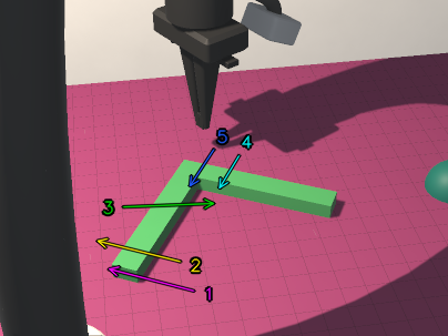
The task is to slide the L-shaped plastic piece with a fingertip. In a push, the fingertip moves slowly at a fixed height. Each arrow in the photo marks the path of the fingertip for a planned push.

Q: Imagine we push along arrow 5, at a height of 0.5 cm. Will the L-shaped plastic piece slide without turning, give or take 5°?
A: No
